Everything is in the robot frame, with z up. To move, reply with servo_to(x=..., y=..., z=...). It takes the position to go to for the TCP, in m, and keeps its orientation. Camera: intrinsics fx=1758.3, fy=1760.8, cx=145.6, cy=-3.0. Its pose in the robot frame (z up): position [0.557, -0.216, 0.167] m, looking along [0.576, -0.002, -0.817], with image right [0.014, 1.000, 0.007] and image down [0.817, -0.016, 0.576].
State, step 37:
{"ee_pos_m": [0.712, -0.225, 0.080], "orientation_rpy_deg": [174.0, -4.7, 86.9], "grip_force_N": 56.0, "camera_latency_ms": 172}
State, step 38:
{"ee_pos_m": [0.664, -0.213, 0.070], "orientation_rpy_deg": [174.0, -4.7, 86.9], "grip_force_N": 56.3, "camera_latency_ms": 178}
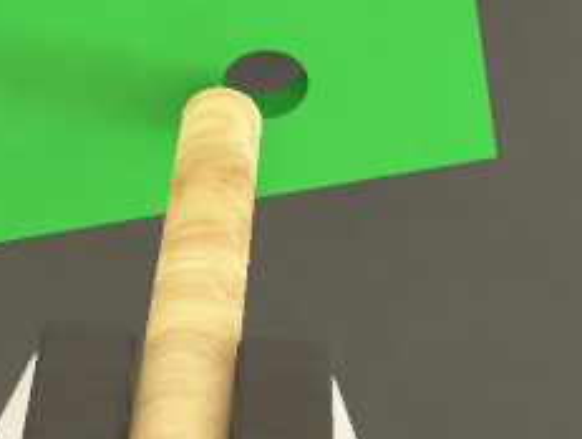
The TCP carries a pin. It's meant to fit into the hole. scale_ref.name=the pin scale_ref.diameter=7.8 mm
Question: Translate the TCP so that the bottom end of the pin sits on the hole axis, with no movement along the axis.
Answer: servo_to(x=0.661, y=-0.209, z=0.070)

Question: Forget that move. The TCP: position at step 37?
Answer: [0.712, -0.225, 0.080]
